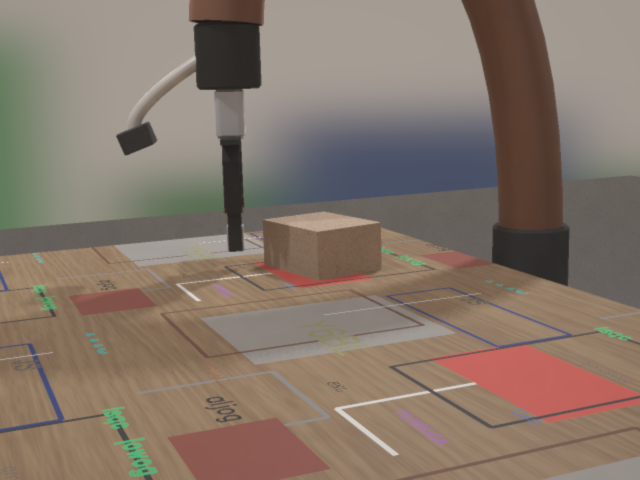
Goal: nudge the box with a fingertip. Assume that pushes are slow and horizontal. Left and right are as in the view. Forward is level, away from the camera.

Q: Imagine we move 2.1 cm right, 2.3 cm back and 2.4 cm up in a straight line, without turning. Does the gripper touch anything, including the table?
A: No.
